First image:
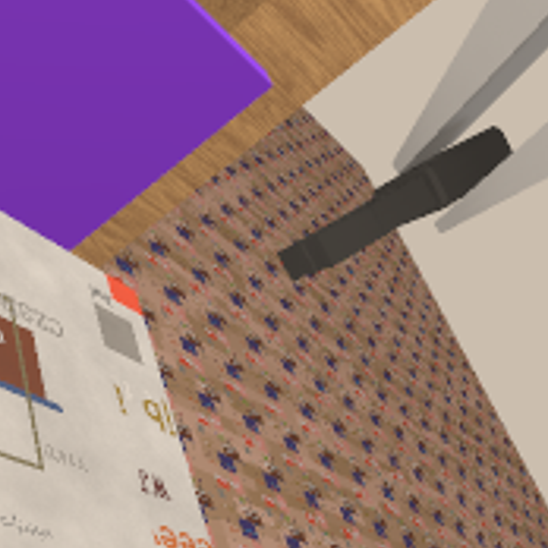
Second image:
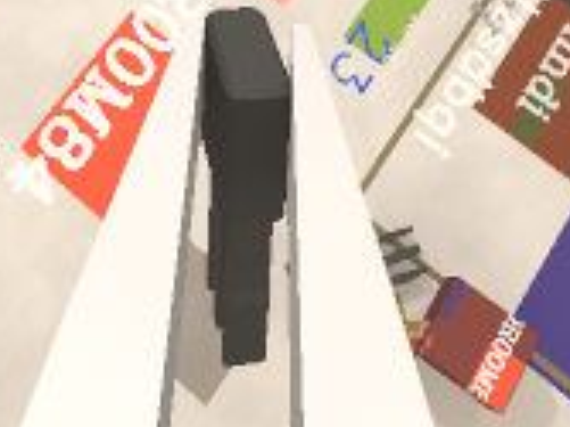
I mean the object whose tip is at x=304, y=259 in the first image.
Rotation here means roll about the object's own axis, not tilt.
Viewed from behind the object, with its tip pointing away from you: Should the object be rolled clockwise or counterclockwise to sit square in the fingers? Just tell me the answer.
clockwise
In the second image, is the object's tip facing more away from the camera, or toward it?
away
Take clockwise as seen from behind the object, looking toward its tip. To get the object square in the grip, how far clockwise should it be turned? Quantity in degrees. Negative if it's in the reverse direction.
12.8
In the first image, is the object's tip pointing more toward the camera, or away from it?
toward
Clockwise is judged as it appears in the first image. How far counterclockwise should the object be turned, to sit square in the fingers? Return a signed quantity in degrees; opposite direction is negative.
12.8
